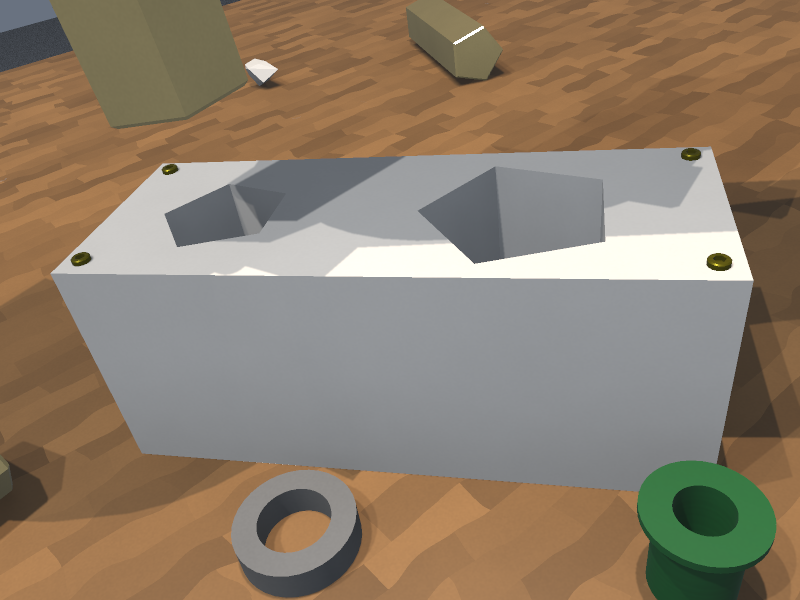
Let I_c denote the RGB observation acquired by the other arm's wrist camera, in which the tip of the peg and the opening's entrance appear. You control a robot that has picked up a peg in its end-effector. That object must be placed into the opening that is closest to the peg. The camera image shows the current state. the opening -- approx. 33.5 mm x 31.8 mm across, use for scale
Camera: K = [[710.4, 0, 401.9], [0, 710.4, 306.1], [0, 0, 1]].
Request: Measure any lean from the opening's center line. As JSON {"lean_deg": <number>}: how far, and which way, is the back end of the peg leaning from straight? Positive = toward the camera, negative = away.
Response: {"lean_deg": -3}
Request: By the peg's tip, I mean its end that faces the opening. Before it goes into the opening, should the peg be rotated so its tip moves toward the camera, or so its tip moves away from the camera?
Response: It should be rotated so its tip moves away from the camera.
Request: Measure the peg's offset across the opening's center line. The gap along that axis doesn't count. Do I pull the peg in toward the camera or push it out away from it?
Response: Push it out away from the camera, 4.8 mm.
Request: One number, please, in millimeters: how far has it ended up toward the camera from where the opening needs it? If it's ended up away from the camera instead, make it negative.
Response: +4.8 mm
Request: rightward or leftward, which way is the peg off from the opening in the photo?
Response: leftward
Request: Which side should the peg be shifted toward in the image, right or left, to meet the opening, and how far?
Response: Right, 1.8 mm
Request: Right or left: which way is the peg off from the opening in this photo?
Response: It's off to the left.
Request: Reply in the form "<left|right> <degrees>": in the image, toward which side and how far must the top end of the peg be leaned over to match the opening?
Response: right 5
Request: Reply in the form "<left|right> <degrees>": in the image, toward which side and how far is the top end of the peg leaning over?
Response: left 5
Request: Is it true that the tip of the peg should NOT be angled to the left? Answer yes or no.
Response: no
